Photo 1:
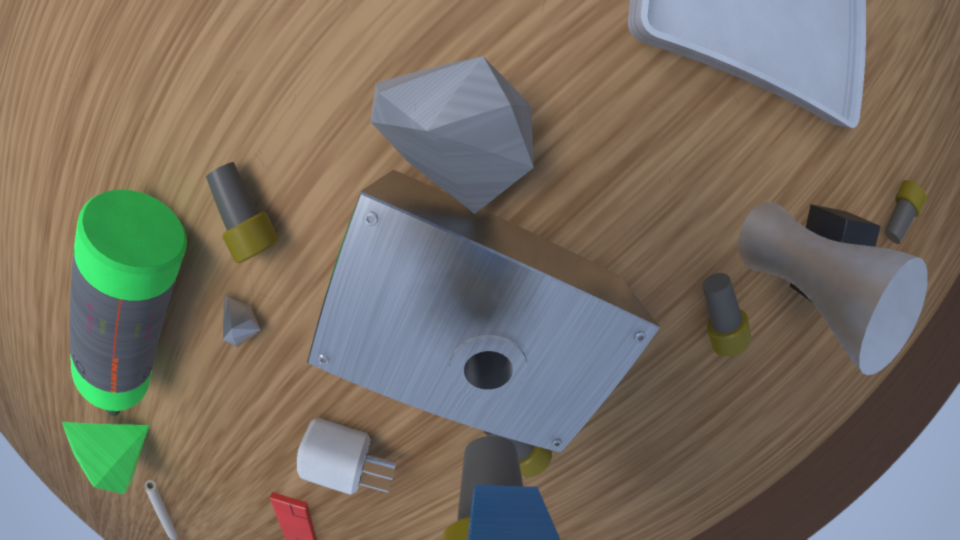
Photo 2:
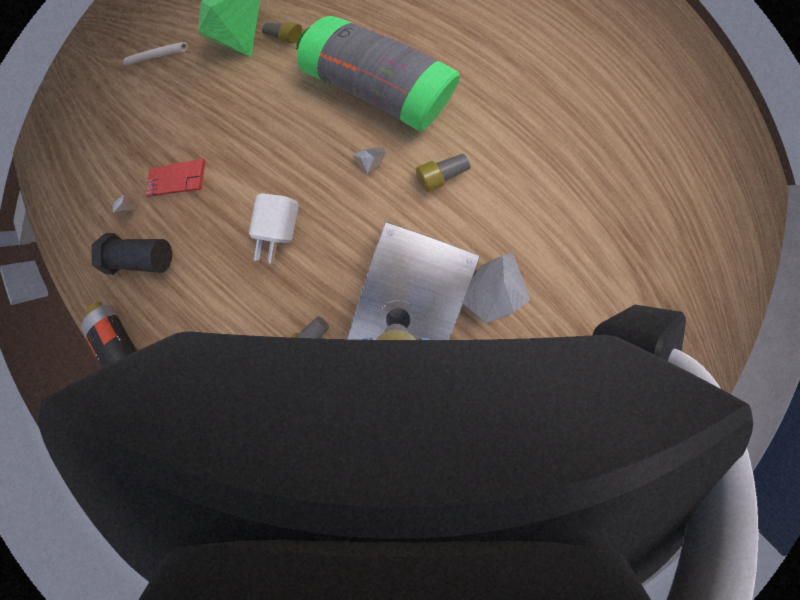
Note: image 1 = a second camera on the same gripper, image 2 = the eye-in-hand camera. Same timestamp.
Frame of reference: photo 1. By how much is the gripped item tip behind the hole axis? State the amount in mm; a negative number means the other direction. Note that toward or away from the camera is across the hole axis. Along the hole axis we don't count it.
1
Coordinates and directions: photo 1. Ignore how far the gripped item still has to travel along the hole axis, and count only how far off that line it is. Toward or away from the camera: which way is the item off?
Away from the camera
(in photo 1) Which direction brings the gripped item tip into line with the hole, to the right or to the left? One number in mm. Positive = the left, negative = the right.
0
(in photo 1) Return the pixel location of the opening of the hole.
[488, 371]
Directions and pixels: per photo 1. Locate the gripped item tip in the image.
[490, 453]
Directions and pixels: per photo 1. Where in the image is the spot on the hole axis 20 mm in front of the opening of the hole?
[489, 415]
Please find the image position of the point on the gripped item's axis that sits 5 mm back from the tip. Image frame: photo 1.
[491, 468]
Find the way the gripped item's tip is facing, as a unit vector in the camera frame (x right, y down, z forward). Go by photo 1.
[0.00, -0.38, 0.92]
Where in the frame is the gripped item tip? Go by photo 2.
[396, 335]
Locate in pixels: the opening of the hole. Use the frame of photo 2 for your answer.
[398, 320]
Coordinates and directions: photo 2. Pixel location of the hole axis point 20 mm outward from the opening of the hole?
[398, 329]
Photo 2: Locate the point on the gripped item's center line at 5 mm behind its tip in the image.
[396, 338]
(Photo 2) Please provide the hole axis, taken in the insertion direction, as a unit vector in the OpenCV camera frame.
[-0.01, -0.18, 0.98]
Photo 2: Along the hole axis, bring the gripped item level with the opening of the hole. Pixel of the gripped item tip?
[396, 320]
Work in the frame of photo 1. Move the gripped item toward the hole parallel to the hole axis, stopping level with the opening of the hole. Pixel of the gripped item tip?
[488, 374]
